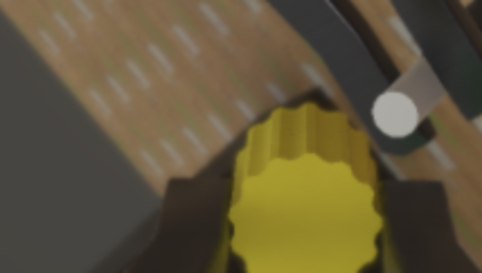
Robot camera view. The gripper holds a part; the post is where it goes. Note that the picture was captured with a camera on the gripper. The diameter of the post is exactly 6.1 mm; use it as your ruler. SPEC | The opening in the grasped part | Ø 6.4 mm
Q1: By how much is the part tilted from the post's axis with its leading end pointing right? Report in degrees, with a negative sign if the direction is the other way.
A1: -21
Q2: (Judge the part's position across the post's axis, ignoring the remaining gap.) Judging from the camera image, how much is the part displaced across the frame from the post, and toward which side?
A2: 3 mm toward the left
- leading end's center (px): (305, 169)
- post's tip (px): (395, 114)
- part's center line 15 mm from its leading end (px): (305, 220)
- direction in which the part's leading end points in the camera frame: [0.00, -0.19, 0.98]
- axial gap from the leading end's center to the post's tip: 23 mm
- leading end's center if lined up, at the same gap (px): (333, 176)
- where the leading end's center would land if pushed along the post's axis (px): (370, 108)
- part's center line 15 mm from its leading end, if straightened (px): (254, 218)
